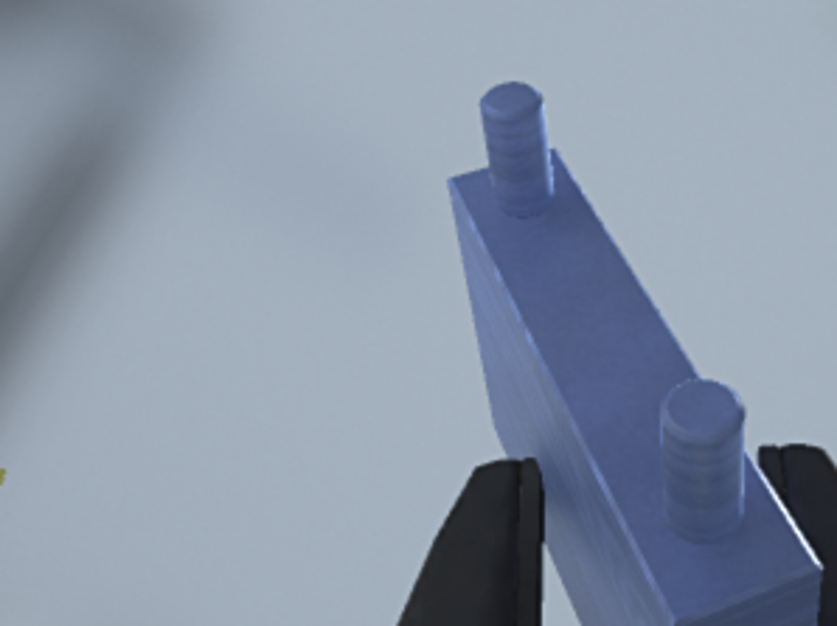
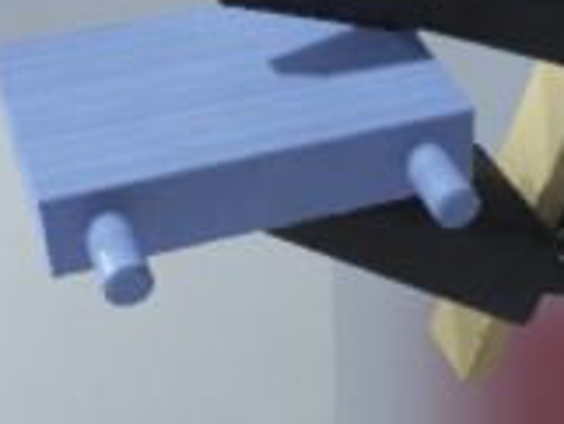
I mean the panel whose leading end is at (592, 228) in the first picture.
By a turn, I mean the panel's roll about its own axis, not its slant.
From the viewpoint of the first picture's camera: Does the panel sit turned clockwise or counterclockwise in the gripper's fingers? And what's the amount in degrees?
21° counterclockwise
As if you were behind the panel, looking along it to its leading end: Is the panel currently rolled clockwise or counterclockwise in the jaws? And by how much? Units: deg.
21° clockwise
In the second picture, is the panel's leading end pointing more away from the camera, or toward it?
toward
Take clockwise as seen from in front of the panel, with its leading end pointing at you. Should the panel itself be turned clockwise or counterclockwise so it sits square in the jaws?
clockwise
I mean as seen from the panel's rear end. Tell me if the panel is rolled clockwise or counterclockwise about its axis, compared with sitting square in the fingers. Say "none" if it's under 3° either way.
clockwise
